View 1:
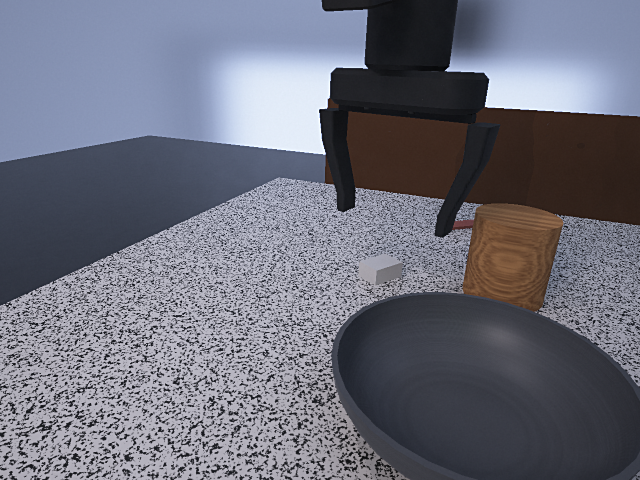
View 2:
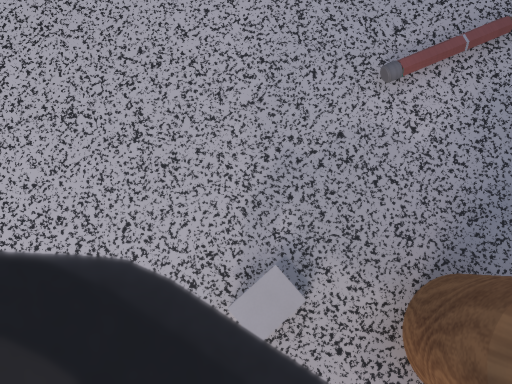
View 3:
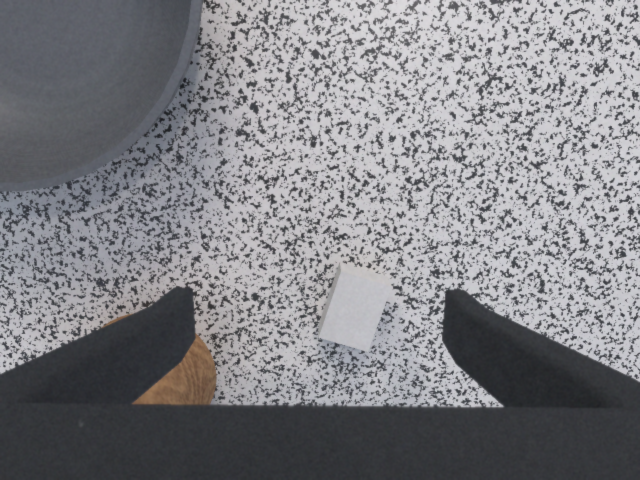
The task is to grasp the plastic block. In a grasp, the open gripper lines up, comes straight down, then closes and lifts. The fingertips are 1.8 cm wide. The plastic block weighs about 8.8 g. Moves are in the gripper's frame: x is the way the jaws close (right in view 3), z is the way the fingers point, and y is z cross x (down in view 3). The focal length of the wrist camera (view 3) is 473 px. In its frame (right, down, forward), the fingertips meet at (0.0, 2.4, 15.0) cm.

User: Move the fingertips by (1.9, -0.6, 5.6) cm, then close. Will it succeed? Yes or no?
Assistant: No
